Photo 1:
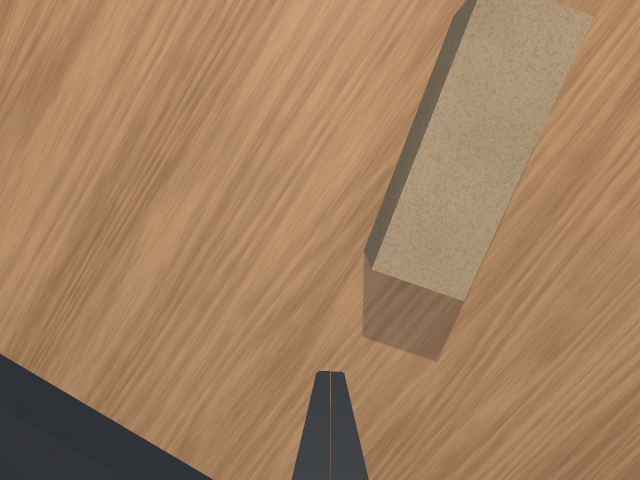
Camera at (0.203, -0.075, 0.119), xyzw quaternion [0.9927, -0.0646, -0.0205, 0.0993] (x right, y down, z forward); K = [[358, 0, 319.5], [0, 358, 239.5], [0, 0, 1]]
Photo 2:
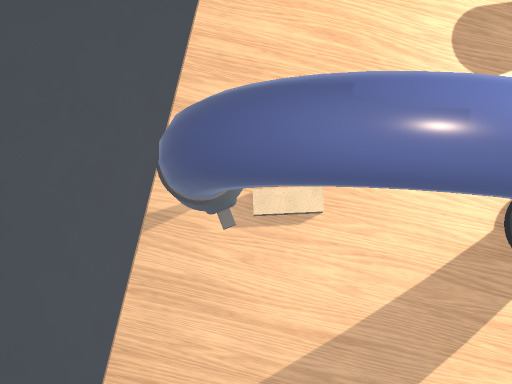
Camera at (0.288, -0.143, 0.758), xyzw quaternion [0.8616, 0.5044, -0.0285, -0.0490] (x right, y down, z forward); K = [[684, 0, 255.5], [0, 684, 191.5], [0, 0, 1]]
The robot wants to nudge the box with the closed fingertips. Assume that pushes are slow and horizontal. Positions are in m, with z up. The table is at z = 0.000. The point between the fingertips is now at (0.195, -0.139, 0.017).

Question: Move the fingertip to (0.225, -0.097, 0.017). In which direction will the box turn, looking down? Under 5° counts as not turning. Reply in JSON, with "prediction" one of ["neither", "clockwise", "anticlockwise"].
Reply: {"prediction": "neither"}
